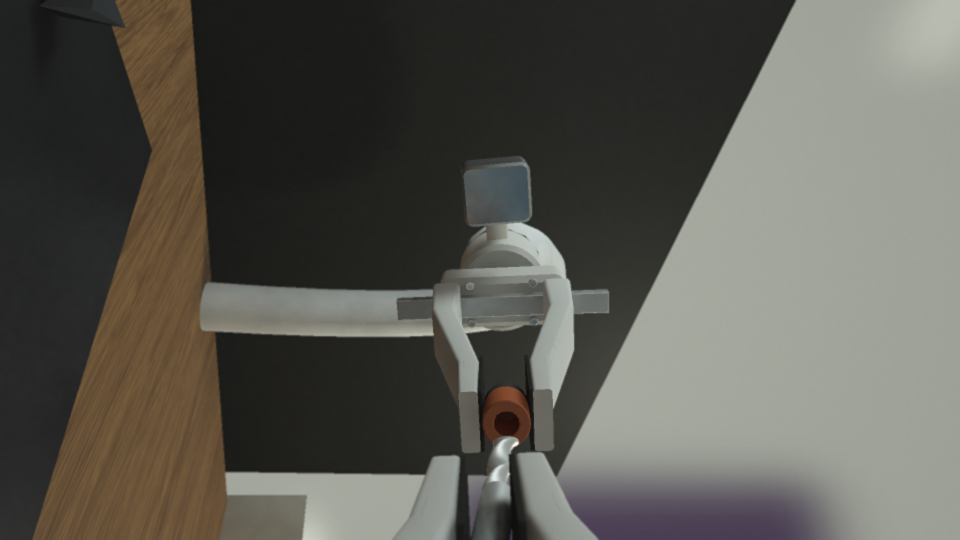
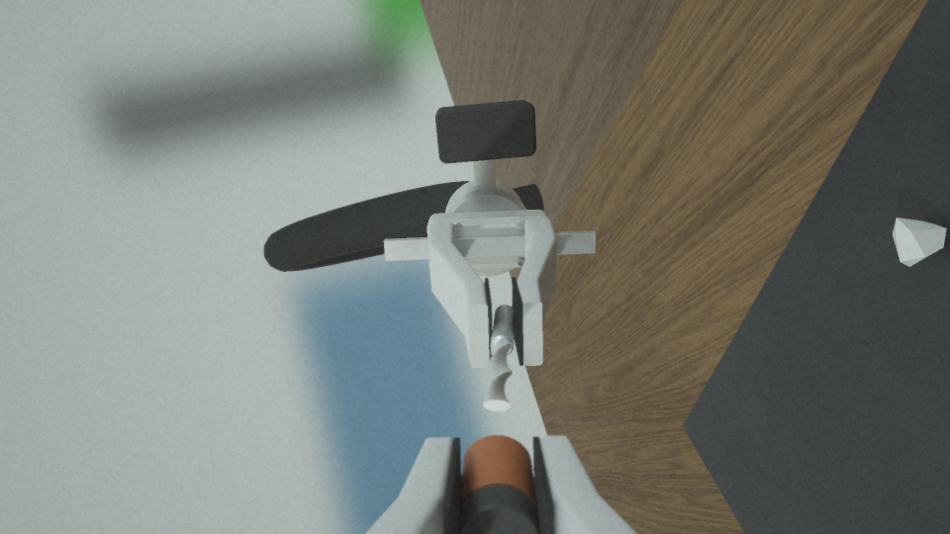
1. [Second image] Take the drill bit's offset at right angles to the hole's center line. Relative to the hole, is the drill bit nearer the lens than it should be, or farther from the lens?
Nearer
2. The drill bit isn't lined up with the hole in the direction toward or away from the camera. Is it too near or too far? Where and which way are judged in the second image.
Too near
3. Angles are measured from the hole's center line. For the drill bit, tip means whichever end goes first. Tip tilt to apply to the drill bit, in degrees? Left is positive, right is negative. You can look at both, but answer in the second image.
-4°
